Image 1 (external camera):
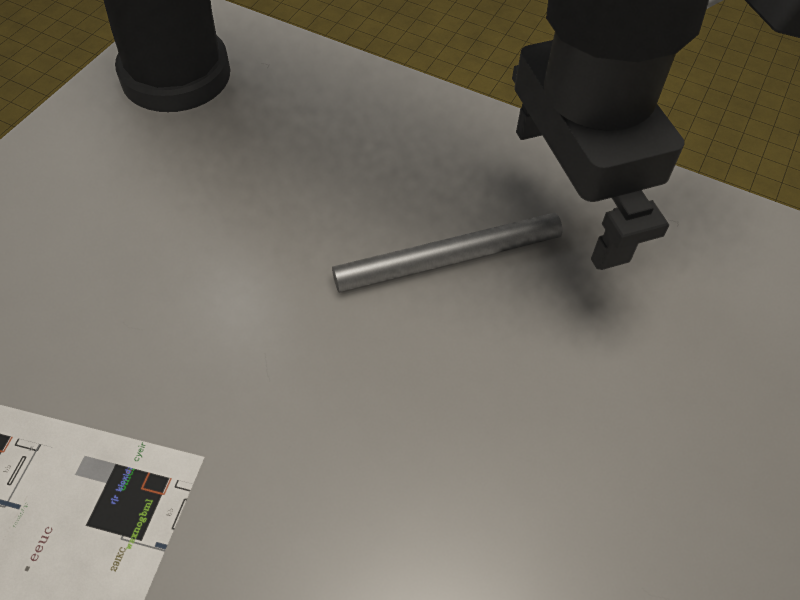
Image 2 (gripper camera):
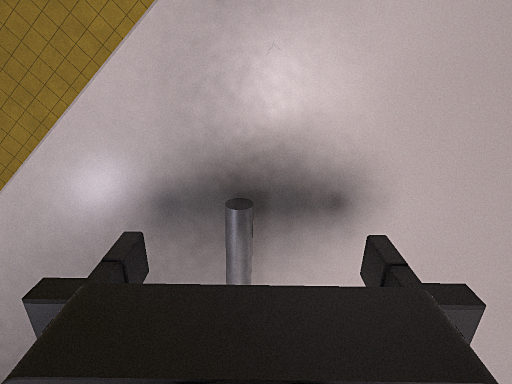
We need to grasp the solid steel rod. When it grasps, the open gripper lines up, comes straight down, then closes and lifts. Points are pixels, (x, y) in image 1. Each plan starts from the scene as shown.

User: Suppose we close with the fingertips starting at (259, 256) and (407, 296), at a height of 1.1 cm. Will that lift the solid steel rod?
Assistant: No.

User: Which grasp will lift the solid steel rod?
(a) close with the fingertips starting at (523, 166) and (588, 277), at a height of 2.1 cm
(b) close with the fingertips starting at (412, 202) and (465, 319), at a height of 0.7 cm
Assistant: (b)

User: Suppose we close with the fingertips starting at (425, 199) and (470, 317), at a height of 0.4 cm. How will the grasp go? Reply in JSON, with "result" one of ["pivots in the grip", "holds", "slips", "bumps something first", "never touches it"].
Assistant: {"result": "holds"}

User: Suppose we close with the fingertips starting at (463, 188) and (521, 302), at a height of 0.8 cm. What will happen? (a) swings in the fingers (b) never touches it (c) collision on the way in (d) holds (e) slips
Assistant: d
